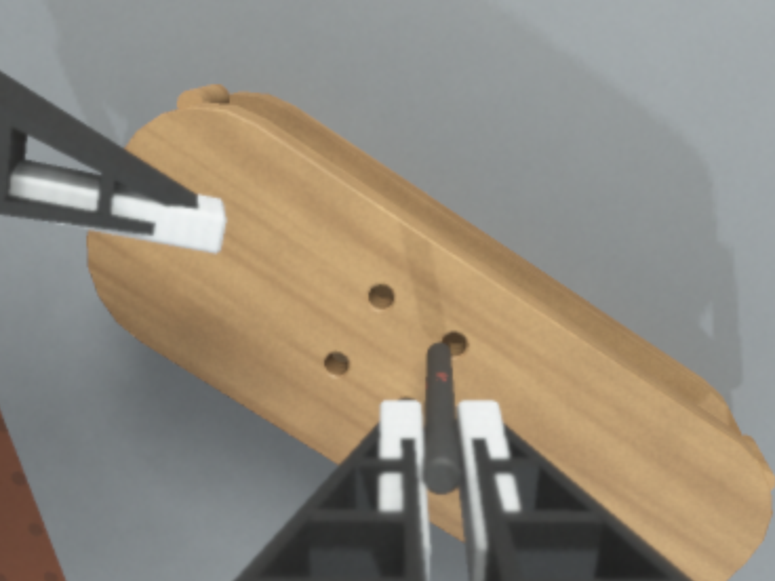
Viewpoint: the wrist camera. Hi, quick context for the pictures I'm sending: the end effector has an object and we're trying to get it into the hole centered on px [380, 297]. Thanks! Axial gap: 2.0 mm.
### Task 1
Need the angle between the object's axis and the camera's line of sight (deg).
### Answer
12
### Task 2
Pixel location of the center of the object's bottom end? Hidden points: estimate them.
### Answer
[438, 353]
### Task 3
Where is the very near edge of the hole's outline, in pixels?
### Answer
[384, 286]
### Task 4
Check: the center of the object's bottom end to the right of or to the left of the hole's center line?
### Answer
Right
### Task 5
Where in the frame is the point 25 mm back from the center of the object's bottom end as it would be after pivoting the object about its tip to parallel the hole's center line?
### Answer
[427, 410]
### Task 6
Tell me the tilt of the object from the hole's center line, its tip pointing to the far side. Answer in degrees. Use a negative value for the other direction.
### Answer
+9
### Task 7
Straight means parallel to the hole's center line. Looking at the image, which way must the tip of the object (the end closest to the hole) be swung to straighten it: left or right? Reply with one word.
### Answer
right
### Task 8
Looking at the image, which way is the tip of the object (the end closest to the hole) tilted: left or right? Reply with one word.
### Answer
left
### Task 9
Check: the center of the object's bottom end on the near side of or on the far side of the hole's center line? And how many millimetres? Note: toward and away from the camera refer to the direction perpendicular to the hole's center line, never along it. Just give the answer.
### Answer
6 mm to the far side
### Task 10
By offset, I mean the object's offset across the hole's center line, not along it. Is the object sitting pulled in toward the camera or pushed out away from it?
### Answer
Pushed out away from the camera, 6 mm.
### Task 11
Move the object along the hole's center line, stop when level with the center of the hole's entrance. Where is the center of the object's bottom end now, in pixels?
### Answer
[439, 349]
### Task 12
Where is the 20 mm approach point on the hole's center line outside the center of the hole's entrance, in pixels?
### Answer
[364, 334]
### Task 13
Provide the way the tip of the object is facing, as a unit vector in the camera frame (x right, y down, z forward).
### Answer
[0.07, -0.27, 0.96]
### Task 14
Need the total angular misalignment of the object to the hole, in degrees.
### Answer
9
